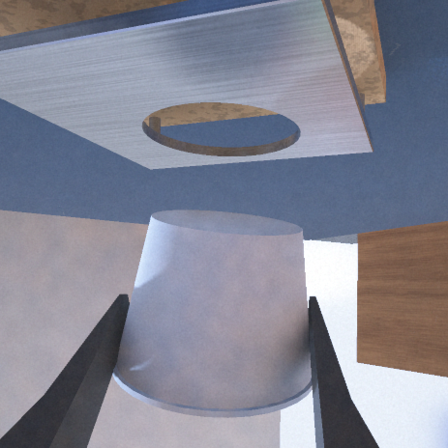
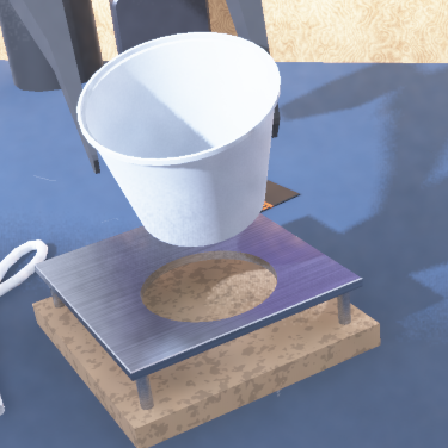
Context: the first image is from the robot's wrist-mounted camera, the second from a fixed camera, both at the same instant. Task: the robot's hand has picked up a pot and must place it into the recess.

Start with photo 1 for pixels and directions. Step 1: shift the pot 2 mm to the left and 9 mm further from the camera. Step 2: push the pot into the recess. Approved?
Not yet. Swing the pot's back end 4° to the right and 17° nearer to the camera, pivoting on its leading end. Then make that move, and slide it straight in.
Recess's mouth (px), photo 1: (222, 133)
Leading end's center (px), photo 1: (228, 221)
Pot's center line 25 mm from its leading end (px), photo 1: (222, 293)
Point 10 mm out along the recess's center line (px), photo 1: (222, 162)
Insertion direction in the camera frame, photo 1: [0.01, -1.00, 0.02]
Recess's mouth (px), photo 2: (208, 284)
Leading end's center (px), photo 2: (201, 200)
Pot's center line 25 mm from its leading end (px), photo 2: (190, 151)
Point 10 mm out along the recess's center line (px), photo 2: (205, 262)
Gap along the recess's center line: 32 mm
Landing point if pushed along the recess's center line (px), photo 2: (211, 272)
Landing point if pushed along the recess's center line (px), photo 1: (229, 124)
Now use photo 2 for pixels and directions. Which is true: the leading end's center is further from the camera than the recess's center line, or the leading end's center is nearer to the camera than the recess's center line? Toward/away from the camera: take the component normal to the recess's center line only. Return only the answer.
Further
